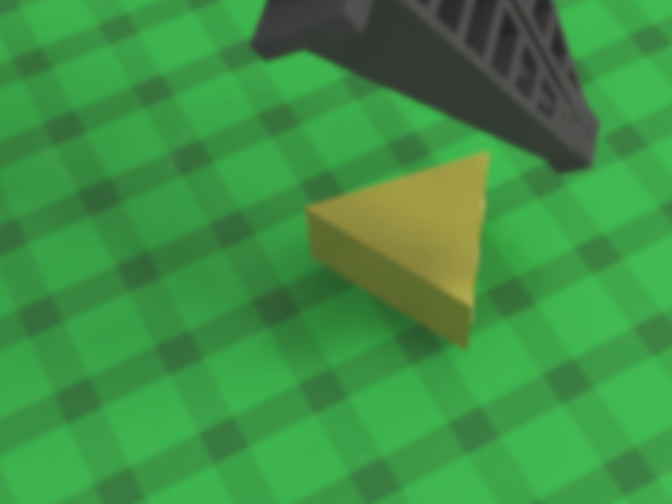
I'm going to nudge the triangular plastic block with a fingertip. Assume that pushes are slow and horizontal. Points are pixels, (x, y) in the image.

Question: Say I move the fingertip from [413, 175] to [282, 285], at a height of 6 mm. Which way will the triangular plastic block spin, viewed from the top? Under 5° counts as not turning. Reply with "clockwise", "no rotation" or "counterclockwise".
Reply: counterclockwise
